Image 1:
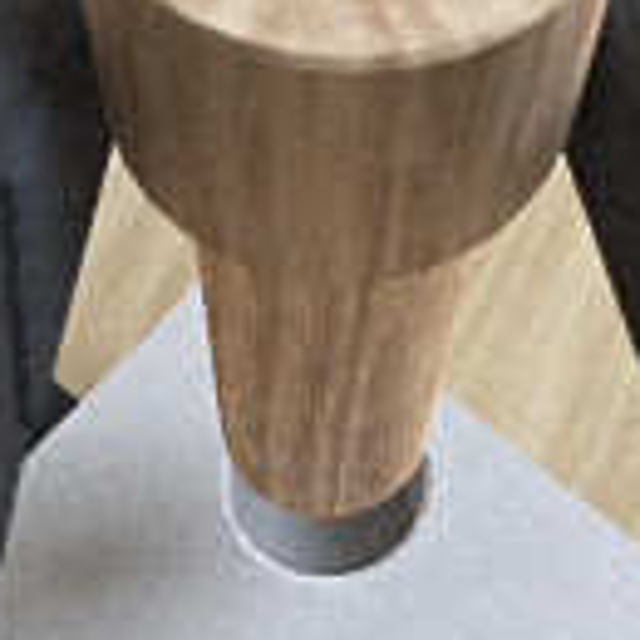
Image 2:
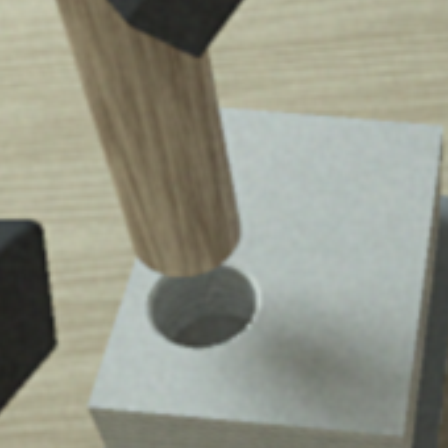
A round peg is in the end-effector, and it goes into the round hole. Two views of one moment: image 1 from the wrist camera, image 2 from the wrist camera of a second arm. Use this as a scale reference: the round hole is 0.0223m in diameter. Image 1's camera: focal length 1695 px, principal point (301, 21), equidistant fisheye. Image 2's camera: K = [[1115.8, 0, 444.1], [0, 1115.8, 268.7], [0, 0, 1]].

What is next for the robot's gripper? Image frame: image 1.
It's lined up and straight, so slide it straight in.
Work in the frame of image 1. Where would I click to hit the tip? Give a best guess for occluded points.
(325, 417)
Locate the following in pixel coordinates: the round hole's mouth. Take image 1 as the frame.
(325, 480)
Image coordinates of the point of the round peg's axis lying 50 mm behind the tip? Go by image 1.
(333, 206)
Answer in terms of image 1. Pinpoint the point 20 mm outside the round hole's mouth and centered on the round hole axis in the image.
(328, 427)
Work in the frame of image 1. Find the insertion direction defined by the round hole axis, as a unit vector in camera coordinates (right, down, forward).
[0.00, 0.52, 0.85]
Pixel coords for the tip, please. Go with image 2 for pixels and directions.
(187, 233)
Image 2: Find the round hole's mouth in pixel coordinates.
(203, 302)
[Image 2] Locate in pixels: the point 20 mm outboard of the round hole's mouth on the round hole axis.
(188, 242)
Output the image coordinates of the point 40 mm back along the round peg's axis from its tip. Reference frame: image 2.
(148, 81)
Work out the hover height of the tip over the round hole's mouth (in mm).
23.2 mm
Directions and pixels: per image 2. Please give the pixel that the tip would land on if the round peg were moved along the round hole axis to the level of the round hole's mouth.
(204, 303)
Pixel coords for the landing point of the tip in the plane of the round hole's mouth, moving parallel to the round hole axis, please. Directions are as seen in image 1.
(322, 480)
